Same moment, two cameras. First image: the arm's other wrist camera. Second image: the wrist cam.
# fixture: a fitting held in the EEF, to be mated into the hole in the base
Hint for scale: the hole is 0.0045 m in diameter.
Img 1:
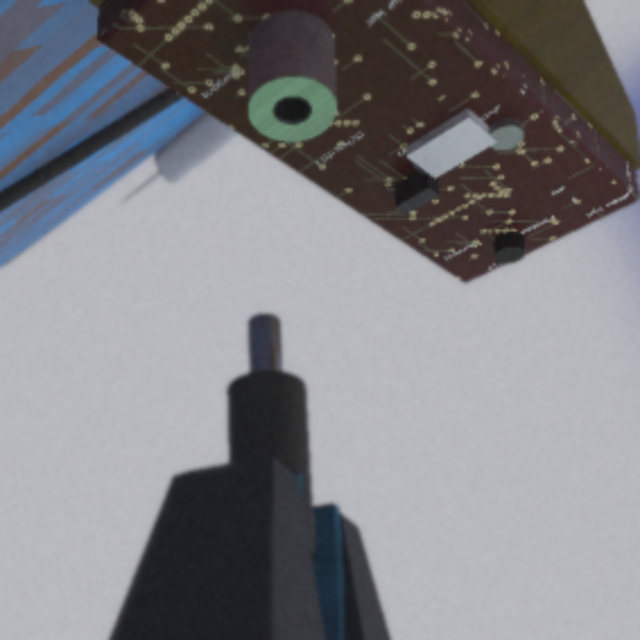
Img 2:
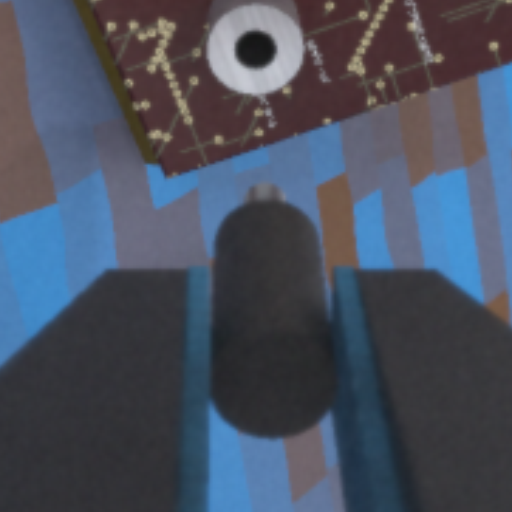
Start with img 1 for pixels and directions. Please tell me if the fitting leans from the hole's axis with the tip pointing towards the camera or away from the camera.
Away

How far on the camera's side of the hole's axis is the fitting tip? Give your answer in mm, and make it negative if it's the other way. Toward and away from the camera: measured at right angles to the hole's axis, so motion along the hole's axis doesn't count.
-2

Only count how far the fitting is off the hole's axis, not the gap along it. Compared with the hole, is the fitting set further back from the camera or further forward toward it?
Further back

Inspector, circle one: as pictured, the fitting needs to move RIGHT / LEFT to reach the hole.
Right

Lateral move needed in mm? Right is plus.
4 mm

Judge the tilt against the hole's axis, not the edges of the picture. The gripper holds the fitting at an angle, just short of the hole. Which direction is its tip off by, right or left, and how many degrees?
Left, 2 degrees

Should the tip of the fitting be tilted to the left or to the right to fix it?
The tip should be tilted to the right.
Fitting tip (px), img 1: (264, 321)
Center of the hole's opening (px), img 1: (292, 110)
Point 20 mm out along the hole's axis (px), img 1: (294, 248)
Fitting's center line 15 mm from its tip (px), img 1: (268, 436)
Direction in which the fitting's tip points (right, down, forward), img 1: [-0.03, -0.94, 0.33]
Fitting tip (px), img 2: (265, 201)
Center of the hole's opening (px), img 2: (255, 50)
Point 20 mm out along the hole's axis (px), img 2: (261, 122)
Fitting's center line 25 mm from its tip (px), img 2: (271, 348)
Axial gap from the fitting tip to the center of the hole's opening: 29 mm
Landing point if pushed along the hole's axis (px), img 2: (255, 82)
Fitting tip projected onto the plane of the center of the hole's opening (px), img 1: (263, 121)
